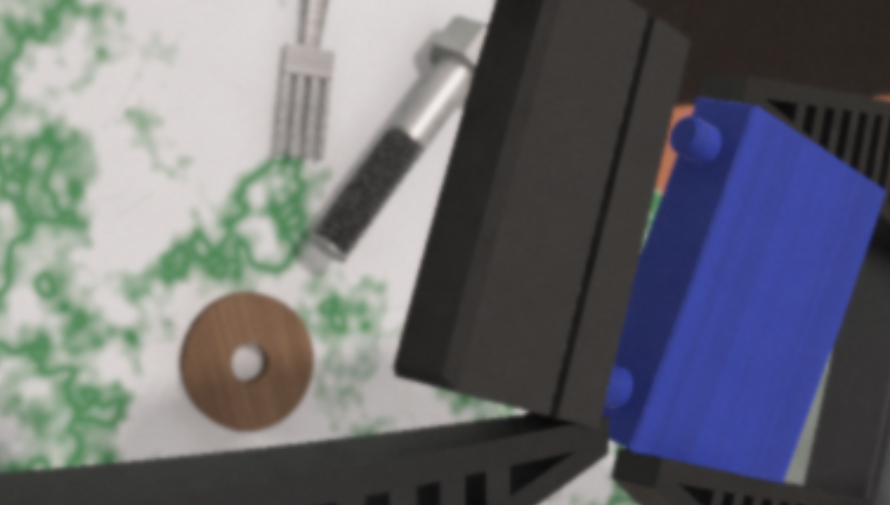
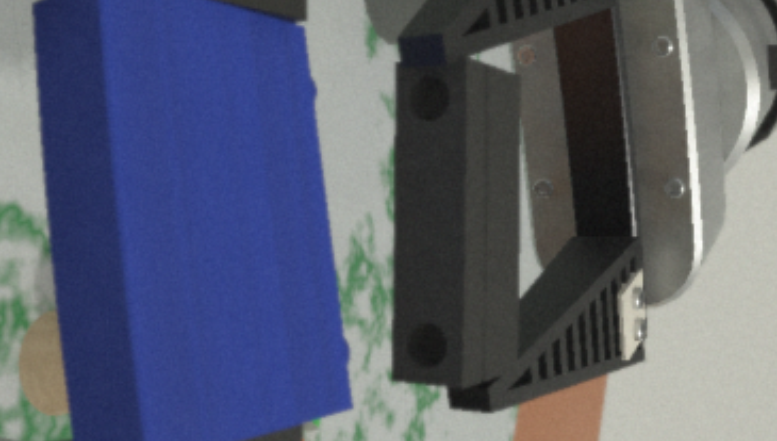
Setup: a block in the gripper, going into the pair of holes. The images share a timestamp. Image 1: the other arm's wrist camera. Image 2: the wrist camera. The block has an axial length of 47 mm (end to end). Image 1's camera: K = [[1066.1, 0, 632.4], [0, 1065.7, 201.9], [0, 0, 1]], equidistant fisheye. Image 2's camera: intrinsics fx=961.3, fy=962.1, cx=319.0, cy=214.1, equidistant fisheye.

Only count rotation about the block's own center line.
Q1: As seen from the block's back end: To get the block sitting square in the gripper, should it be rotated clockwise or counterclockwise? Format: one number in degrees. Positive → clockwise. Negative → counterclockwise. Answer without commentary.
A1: 9.5
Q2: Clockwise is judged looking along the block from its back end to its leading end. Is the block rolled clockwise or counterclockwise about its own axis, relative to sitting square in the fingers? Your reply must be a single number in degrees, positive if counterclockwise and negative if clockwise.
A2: 9.5
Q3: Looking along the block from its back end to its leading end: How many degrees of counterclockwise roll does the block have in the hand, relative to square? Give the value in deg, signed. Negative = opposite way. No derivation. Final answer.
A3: 9.5
